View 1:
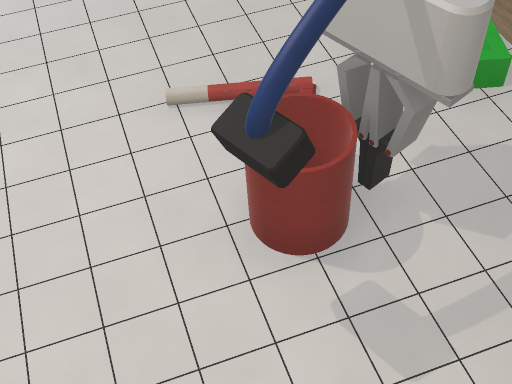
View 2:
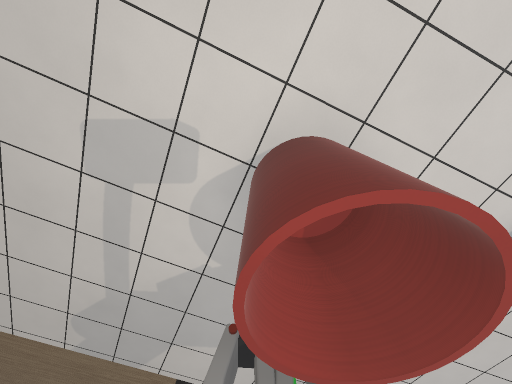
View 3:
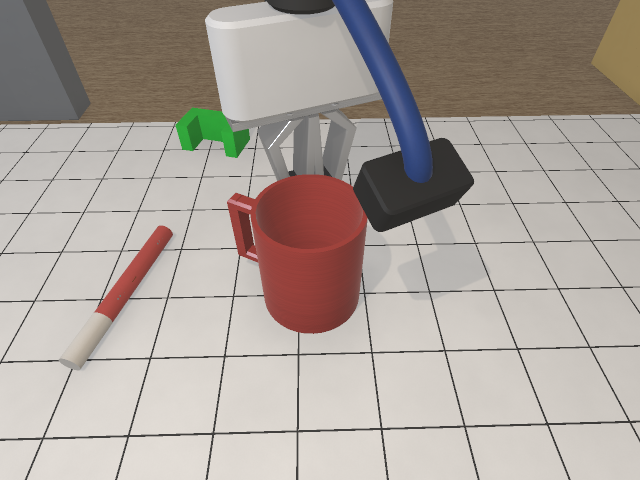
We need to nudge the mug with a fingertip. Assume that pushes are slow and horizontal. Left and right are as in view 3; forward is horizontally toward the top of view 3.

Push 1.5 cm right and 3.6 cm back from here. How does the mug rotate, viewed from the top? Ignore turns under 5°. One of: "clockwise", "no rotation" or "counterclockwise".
clockwise
